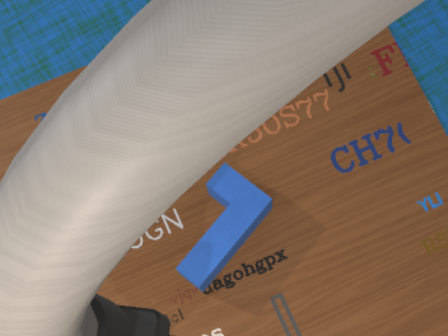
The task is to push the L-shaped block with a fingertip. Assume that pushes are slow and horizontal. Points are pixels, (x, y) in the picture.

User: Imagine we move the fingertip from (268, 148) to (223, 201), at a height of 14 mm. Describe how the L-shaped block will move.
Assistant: It slides, and turns counterclockwise by about 25° (seen from above).
